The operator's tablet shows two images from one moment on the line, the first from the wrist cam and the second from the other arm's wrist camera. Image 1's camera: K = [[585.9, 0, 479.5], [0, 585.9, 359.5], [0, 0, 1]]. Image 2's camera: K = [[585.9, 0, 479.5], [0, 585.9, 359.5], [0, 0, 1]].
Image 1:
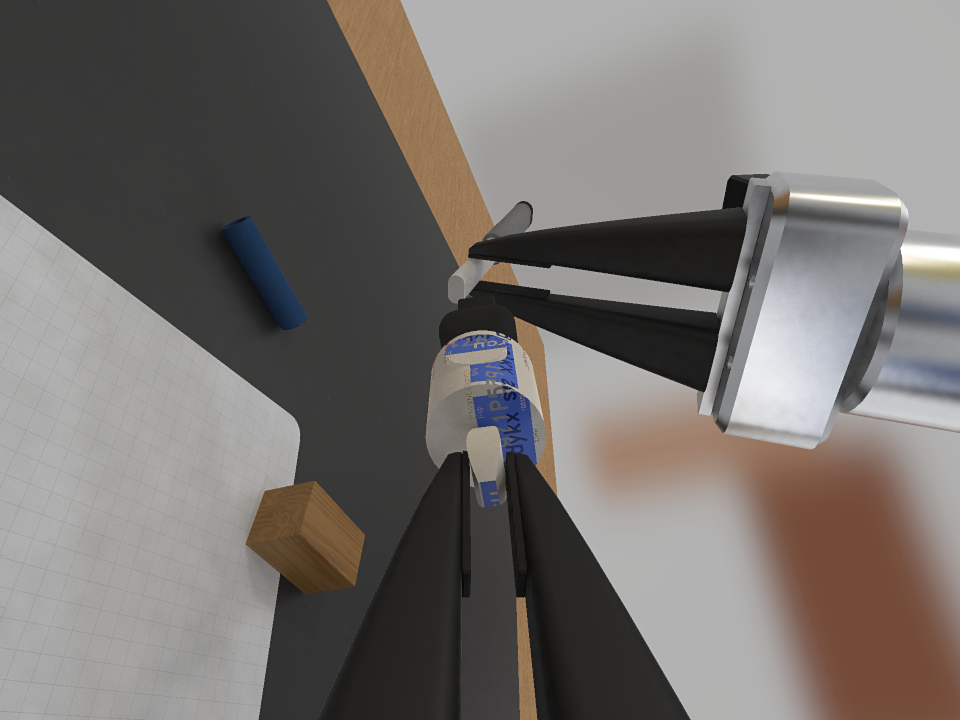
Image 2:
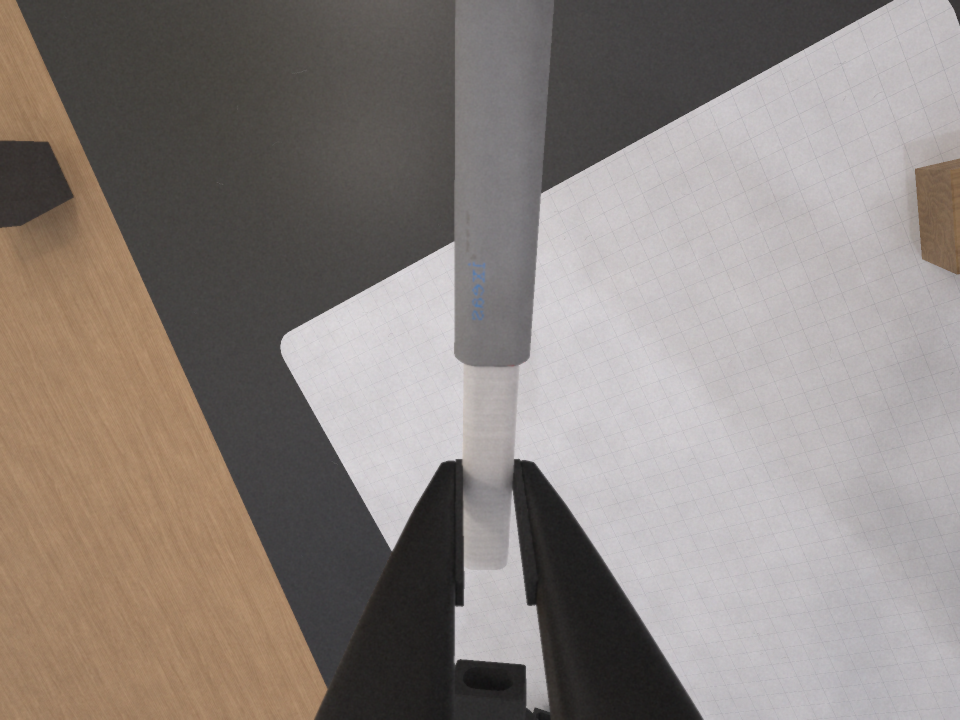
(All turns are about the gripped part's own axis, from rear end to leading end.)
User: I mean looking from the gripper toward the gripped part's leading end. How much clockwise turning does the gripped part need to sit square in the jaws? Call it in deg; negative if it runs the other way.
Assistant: 10.2
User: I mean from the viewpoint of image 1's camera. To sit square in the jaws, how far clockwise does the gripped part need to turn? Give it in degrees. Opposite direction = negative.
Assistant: 10.2
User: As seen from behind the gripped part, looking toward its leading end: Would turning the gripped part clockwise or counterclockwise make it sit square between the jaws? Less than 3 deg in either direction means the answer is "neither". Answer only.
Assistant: clockwise
